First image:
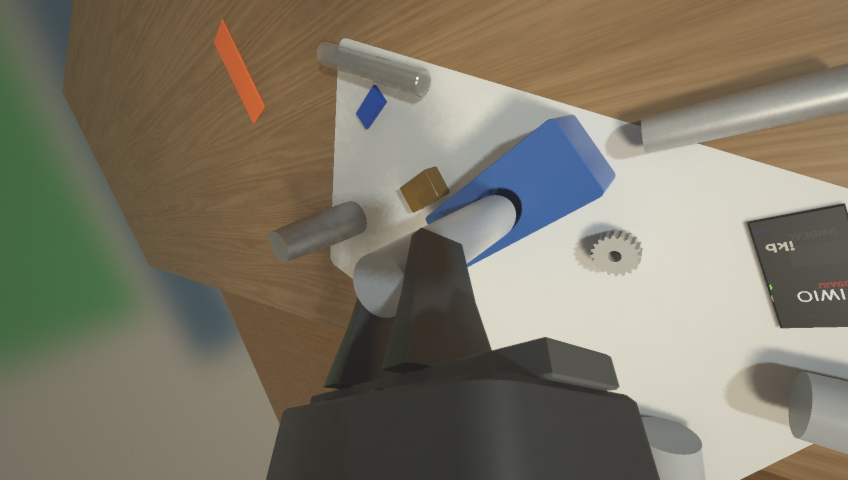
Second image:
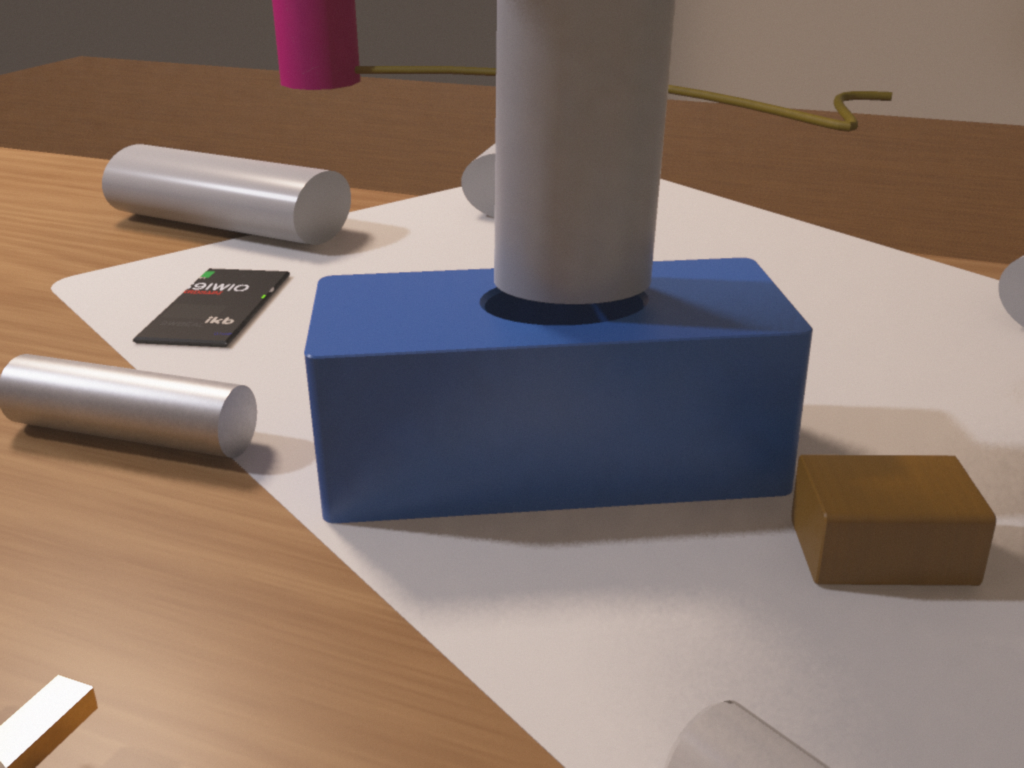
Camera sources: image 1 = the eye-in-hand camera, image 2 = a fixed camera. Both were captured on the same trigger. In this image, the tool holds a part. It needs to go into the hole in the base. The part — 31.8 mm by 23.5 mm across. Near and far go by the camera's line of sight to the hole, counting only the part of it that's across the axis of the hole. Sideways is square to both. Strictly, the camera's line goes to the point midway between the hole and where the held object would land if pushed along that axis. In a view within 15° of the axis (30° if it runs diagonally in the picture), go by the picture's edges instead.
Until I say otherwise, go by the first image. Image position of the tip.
x=490, y=219

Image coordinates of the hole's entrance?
x=493, y=212

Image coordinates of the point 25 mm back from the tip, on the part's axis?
x=465, y=234

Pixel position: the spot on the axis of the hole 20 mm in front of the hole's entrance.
x=476, y=224

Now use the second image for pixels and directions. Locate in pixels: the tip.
x=572, y=279

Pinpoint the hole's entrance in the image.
x=564, y=299

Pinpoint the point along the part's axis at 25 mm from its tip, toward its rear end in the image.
x=578, y=157

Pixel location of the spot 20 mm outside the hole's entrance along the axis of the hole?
x=565, y=202

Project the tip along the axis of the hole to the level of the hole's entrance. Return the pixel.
x=572, y=295

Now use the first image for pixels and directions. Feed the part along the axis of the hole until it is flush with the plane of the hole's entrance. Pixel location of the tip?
x=492, y=217

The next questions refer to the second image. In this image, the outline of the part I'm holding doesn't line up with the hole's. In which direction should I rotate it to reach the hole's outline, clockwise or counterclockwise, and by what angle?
Clockwise, 1.5°.

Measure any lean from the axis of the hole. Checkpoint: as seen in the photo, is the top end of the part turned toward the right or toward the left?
right

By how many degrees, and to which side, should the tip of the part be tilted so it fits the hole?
1.8° to the right

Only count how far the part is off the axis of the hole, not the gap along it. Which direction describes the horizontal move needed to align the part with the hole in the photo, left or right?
Left

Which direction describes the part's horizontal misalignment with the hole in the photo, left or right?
Right

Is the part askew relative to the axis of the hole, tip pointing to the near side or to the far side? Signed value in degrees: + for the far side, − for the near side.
1.4

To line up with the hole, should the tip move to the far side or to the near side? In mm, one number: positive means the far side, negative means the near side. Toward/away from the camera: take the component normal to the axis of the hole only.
-2.1

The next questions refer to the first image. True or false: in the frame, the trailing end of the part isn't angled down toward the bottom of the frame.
True

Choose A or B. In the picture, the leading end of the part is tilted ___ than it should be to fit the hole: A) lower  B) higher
A

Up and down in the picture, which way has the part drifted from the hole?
Down

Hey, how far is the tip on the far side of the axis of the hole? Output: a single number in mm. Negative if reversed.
1.9

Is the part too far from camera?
Yes
